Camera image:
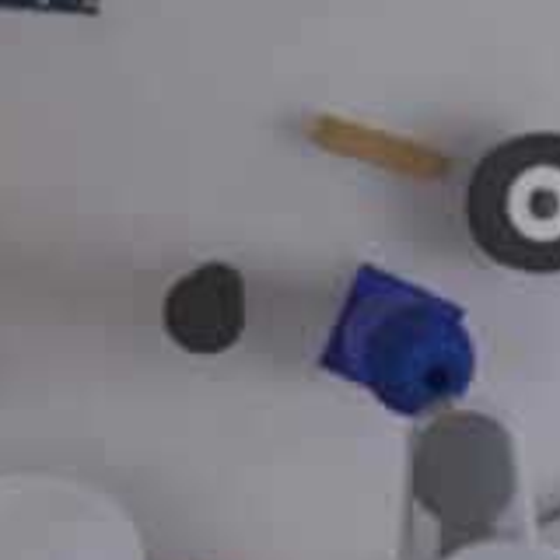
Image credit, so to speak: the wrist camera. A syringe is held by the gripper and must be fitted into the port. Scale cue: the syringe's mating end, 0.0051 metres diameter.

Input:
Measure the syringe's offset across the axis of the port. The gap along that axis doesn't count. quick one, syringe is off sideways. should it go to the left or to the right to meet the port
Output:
to the right

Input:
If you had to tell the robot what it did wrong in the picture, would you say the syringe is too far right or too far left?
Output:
I'd say it's too far left.

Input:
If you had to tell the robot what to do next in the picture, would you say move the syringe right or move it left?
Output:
I'd say move it right.

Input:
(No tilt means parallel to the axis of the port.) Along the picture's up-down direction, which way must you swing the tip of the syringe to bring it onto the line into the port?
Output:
Downward

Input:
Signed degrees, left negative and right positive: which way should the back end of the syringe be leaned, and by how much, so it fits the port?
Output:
+8.2°

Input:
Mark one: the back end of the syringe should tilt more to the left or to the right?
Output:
right

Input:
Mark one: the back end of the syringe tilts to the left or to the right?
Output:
left
